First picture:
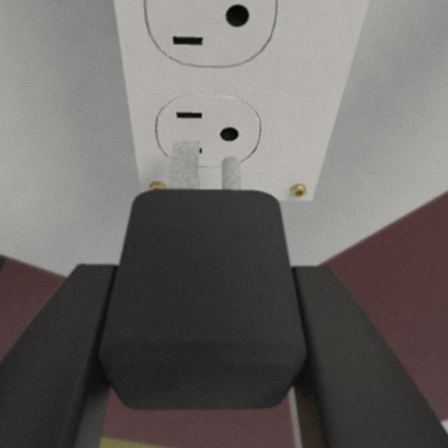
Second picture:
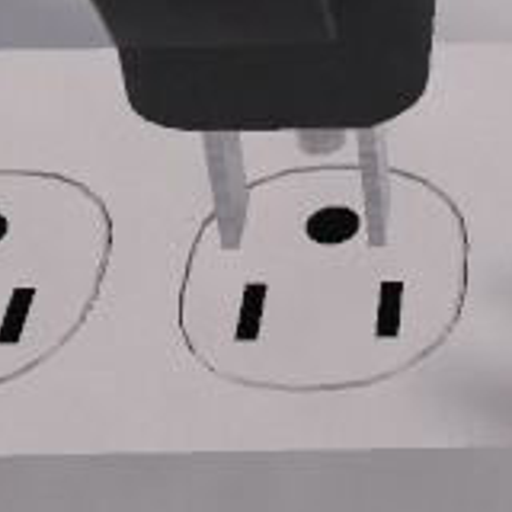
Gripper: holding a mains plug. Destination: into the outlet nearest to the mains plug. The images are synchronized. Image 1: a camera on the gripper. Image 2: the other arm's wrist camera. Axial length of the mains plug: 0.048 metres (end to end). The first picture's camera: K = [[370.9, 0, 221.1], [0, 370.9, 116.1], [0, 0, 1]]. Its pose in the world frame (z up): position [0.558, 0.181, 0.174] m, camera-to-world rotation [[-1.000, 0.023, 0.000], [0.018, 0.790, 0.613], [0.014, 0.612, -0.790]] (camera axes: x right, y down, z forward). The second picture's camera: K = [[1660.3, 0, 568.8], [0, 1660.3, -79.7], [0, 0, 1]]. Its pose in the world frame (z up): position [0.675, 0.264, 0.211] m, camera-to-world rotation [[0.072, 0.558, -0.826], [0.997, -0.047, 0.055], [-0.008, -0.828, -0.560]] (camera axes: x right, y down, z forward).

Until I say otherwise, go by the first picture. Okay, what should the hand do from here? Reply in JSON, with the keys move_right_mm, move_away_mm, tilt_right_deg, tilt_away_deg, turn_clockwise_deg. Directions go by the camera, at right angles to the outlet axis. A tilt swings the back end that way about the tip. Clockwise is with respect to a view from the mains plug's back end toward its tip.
{"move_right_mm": 0.0, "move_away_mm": 0.1, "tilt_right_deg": 0, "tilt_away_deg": 0, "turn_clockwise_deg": 0}
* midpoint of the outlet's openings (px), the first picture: (208,133)
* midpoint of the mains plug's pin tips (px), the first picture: (207,161)
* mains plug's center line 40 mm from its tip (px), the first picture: (204,329)
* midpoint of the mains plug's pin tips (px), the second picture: (315,185)
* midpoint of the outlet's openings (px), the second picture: (326,269)
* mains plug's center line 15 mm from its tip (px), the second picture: (298,56)
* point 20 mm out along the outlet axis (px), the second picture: (305,107)
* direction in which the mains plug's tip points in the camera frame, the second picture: [0.01, 0.83, 0.56]
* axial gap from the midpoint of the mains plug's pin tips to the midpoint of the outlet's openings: 0.0107 m
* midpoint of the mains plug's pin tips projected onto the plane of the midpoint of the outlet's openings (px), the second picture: (325,269)
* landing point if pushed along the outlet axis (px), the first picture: (208,133)
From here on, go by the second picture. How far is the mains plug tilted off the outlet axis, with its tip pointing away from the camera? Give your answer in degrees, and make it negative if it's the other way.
0
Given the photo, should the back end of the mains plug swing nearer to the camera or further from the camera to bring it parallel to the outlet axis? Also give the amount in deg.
0 deg
